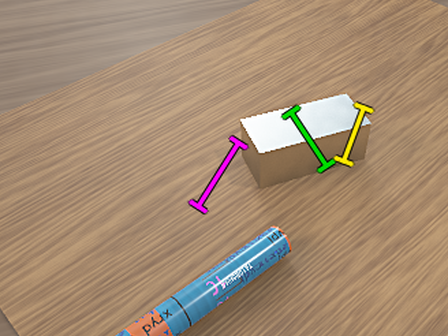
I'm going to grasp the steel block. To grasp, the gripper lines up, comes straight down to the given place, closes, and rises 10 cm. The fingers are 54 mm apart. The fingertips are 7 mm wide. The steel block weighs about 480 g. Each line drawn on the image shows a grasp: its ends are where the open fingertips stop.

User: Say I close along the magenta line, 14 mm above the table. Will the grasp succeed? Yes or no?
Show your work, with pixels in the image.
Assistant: Open fingertips: [198, 206] and [238, 142]
Way in: a finger hits the steel block at [243, 125].
Answer: No
